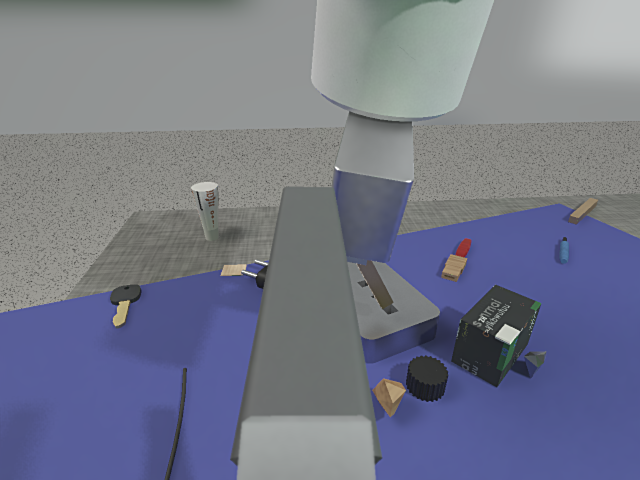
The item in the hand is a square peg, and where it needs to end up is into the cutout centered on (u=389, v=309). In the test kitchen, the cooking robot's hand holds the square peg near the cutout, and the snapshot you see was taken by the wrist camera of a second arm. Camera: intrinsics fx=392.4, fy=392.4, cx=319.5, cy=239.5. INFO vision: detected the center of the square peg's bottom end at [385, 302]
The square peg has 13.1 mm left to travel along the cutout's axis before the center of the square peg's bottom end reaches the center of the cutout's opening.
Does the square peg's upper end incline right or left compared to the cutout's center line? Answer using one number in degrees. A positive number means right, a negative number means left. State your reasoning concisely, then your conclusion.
Lower end at [385, 302]
30 mm back along its center line: [368, 271]
If it were straight, that would be at [389, 263]
The difference has a component of 19.7 px left
At about 1.64 px/mm, that's 19.7 / 1.64 = 12.0 mm
Its upper end leans asin(12.0 / 30) = 24° that way, so its lower end points right
Answer: -24
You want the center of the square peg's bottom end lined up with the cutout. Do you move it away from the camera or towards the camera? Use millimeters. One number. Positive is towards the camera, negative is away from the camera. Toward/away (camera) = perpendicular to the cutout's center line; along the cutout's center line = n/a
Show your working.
Lower end at [385, 302], cutout at [389, 309]
Gap along the axis ≈ 13.1 mm
Pushed straight in, it lands at [384, 317]
Its miss has a component of 9.4 px towards the camera
Scale that way ≈ 0.93 px/mm
Offset = 9.4 / 0.93 = 10.1 mm
Answer: -10.1
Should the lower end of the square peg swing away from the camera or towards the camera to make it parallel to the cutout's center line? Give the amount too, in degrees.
Towards, 13°
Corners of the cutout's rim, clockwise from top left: [380, 307], [391, 303], [398, 311], [387, 314]
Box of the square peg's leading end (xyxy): [377, 295, 394, 309]
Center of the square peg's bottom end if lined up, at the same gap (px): [391, 293]
